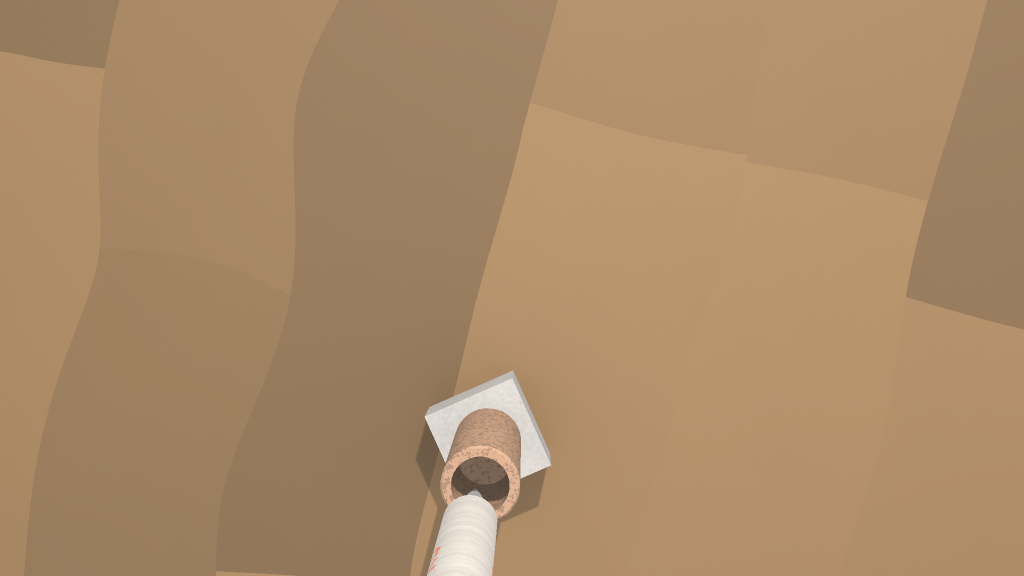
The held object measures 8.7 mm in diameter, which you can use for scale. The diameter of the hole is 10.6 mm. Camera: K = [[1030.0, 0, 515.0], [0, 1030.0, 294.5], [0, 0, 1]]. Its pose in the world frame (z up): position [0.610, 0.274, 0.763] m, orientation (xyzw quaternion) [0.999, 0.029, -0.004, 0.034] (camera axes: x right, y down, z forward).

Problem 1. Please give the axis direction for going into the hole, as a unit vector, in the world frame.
[0.00, 0.00, -1.00]
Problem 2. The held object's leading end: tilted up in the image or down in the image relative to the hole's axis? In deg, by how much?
1° up
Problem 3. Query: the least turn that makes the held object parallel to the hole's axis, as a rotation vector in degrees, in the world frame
[-1, 0, 0]
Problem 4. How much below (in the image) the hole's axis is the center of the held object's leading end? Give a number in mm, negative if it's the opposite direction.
0
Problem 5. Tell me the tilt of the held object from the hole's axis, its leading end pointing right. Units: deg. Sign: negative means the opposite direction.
0
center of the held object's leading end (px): [475, 491]
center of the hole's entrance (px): [480, 485]
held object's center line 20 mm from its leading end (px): [469, 525]
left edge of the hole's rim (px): [450, 485]
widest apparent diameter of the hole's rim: 59 px
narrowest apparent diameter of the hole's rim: 57 px
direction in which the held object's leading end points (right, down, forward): [0.01, -0.08, 1.00]
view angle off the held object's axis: 16°
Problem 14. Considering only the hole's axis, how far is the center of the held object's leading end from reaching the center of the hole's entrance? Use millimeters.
Unclear when looking along the axis: about 0 to 9 mm. A look from the side would settle it.
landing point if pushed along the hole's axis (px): [476, 486]
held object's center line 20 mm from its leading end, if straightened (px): [469, 523]
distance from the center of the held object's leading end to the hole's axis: 1 mm
